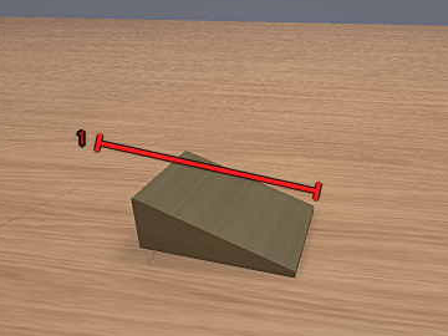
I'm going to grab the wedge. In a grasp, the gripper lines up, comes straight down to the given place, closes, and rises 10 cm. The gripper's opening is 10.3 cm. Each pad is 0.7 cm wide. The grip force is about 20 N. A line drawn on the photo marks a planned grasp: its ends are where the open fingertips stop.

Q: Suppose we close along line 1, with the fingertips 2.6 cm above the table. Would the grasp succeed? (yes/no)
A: no
